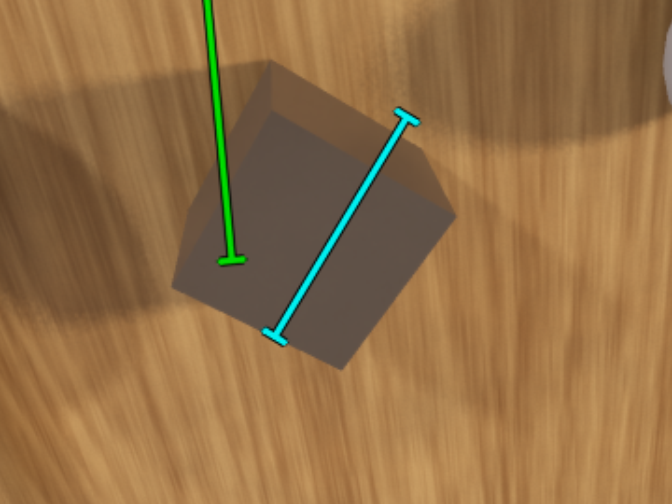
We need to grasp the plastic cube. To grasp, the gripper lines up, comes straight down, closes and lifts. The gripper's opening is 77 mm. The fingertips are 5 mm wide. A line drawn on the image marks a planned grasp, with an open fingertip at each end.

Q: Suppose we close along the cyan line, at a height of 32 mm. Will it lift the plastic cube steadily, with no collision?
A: Yes
